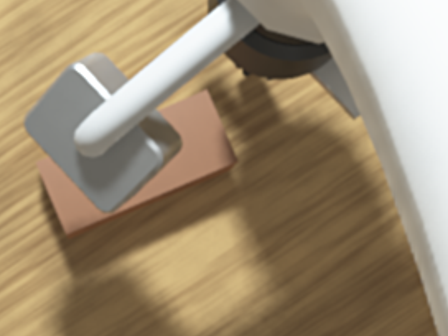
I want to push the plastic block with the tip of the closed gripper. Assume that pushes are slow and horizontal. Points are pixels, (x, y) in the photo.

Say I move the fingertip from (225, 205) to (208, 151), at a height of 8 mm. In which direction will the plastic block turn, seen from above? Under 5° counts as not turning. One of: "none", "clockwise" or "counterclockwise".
counterclockwise
